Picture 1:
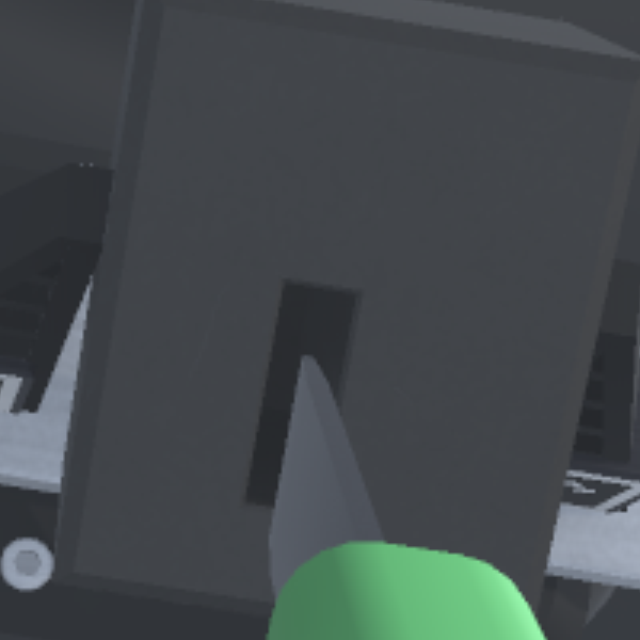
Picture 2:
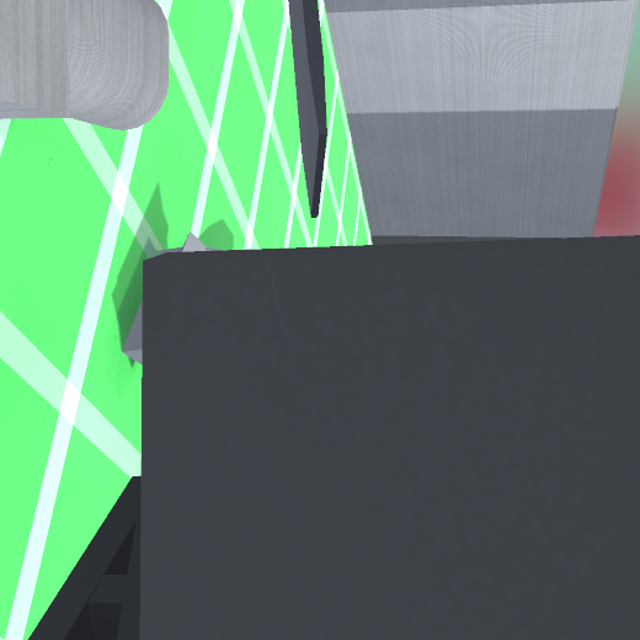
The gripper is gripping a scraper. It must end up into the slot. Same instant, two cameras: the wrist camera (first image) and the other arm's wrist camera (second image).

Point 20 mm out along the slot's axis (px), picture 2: (336, 147)
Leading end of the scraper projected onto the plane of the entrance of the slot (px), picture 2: (334, 350)
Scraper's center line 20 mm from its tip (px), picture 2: (302, 12)
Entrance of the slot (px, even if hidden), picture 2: (358, 346)

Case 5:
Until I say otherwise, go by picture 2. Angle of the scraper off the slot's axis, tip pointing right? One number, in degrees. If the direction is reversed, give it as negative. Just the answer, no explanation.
0

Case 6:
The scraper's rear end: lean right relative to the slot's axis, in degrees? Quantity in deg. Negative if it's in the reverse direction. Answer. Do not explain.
0
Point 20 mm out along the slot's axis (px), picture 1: (321, 471)
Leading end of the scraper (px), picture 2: (318, 178)
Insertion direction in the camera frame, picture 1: [0.01, -0.28, 0.96]

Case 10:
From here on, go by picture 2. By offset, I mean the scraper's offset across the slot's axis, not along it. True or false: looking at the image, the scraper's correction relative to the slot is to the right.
True

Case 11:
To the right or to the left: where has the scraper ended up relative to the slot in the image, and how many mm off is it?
To the left, 1.9 mm
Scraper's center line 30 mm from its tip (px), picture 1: (326, 583)
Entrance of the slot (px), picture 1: (300, 401)
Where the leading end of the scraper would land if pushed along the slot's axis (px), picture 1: (275, 390)
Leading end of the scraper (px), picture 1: (290, 447)
